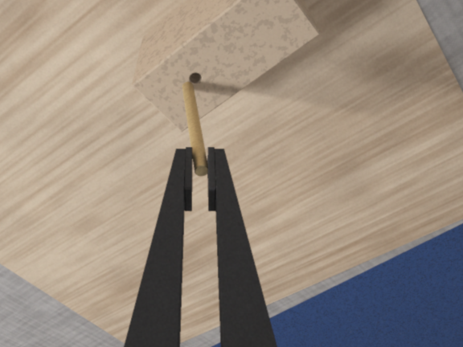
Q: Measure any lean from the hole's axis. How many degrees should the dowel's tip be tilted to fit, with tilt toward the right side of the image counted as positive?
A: 6°
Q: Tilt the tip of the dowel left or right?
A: Right
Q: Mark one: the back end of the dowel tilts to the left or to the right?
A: right
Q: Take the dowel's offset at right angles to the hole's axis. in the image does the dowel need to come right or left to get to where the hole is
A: right
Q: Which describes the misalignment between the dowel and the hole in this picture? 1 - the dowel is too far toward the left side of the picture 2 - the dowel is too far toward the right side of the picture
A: 1
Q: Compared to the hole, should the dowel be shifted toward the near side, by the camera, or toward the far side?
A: Toward the near side, 3 mm.
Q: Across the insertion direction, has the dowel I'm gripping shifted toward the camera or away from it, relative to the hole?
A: It has shifted away from the camera.
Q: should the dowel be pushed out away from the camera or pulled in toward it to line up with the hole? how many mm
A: pulled in toward the camera, 3 mm
